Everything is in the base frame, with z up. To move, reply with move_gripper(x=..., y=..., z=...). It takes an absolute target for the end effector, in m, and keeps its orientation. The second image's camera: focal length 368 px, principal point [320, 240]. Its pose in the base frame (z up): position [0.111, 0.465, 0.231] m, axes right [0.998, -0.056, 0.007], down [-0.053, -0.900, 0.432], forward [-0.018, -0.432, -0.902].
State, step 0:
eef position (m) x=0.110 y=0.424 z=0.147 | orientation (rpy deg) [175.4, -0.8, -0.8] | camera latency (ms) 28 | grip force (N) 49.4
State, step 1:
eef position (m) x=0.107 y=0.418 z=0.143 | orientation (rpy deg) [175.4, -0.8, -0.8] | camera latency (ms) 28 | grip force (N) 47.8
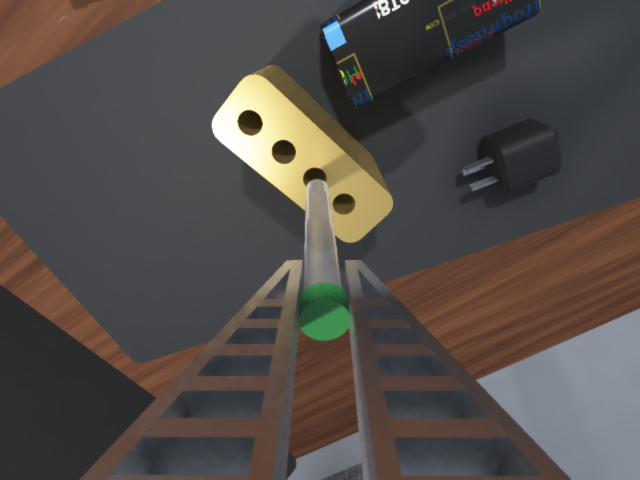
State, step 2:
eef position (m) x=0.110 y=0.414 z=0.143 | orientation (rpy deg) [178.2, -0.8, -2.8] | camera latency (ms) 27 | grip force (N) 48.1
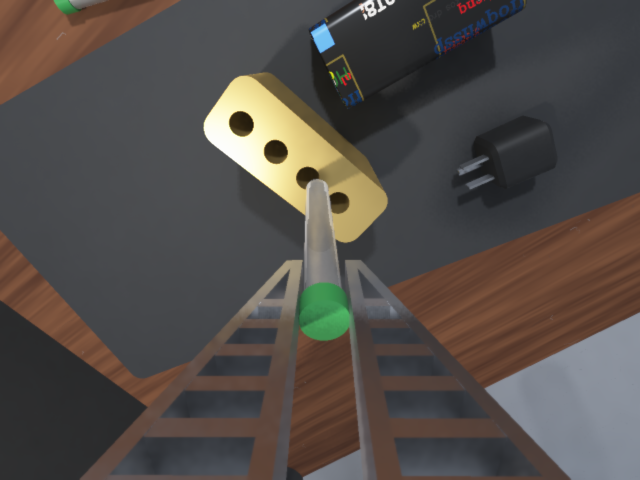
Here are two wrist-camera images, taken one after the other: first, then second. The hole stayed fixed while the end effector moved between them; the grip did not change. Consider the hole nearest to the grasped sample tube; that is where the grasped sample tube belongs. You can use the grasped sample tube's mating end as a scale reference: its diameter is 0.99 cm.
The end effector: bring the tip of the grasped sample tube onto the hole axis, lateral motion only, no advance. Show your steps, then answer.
Now at x=0.110 y=0.414 z=0.143
Move by x=-0.004 y=0.003 z=0.000
x: 0.110 - 0.004 = 0.106
y: 0.414 + 0.003 = 0.417
z: 0.143 + 0.000 = 0.143
So: move_gripper(x=0.106, y=0.417, z=0.143)
